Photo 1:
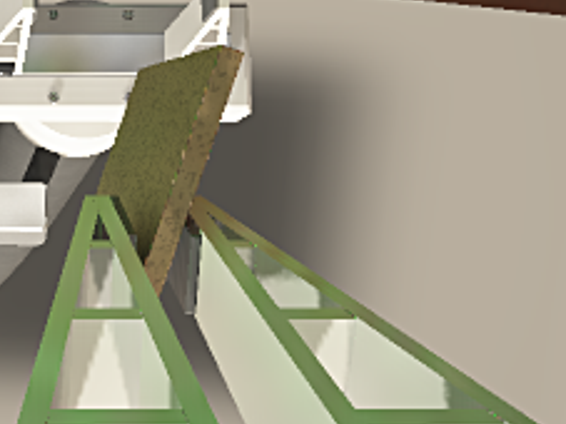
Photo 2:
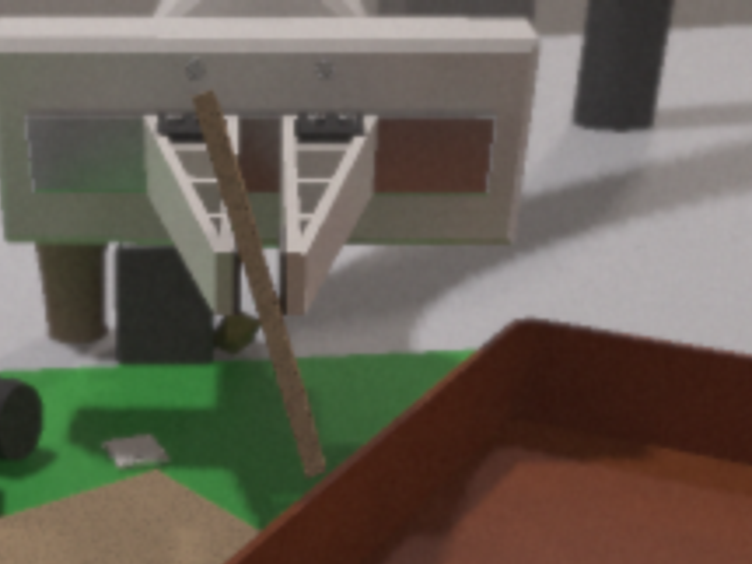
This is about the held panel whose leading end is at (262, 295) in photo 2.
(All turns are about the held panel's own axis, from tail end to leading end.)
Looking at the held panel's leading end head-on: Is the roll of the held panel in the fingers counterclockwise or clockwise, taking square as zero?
Counterclockwise
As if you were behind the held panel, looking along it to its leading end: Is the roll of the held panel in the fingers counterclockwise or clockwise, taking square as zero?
Clockwise
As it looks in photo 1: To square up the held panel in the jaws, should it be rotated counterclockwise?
Yes
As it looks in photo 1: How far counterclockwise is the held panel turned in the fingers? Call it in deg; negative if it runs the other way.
-19
